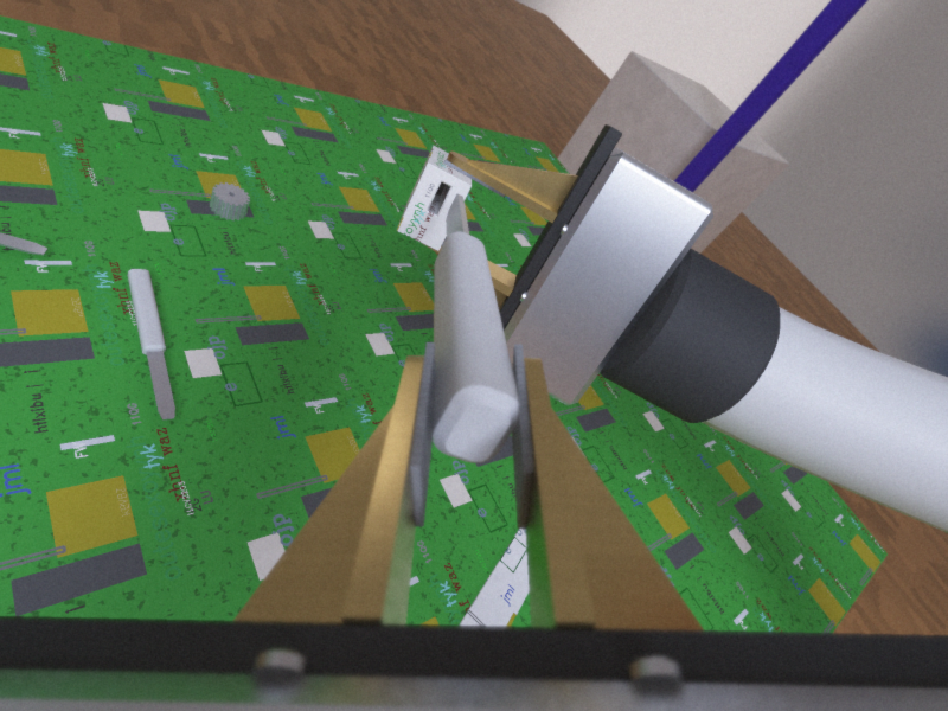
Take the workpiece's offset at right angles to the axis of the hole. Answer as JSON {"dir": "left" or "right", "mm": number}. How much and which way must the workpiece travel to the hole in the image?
{"dir": "left", "mm": 6}

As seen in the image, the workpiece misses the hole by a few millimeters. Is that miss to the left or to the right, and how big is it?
To the right, 6 mm

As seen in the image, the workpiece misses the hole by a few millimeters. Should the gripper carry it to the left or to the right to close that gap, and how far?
To the left, 6 mm

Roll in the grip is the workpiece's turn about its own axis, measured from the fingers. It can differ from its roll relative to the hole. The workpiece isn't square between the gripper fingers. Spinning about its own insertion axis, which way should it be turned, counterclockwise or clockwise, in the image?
counterclockwise

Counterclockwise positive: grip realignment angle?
+26°

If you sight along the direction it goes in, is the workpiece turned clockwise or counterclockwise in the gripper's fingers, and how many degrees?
Clockwise, 26 degrees

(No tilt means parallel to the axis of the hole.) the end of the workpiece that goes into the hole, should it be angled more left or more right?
right

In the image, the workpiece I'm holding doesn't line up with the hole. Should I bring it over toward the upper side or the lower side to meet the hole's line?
lower

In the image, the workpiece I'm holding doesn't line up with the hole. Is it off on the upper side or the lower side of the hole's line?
upper

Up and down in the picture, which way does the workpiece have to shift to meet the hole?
Down
